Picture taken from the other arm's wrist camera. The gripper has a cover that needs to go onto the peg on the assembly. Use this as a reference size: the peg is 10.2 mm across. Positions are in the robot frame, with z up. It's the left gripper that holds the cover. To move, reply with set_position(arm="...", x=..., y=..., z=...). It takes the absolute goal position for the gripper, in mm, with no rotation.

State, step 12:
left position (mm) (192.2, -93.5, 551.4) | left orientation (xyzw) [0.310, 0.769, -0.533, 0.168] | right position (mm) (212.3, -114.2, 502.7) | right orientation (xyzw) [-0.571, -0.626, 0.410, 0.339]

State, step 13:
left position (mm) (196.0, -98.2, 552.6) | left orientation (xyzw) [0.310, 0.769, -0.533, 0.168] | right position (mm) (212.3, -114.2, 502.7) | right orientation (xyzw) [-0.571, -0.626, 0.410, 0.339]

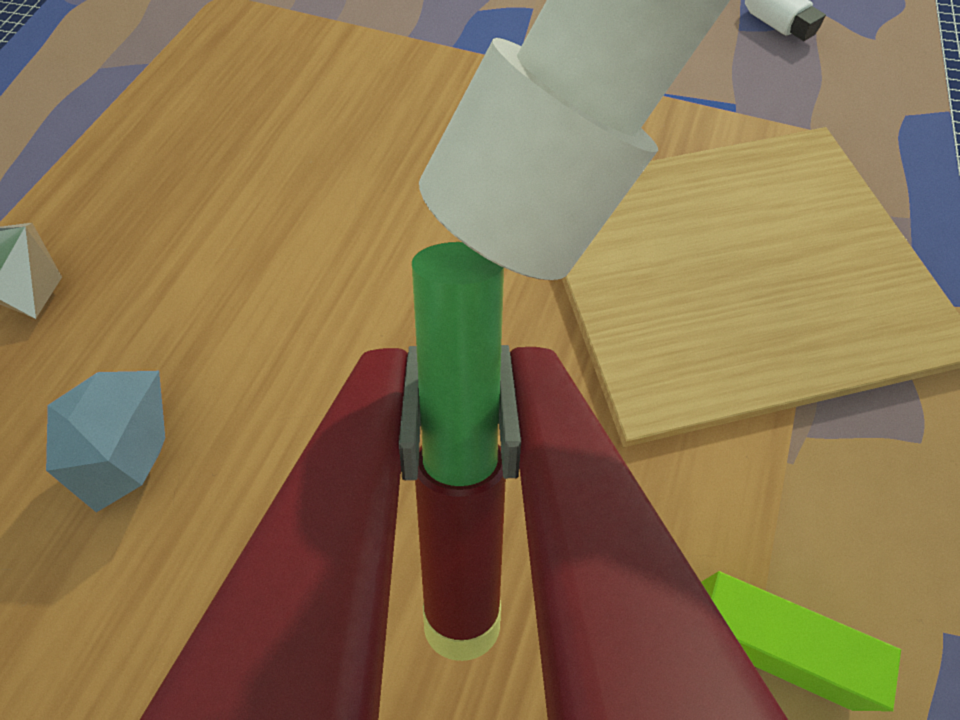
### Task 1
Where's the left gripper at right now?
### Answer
(196.0, -98.2, 552.6)
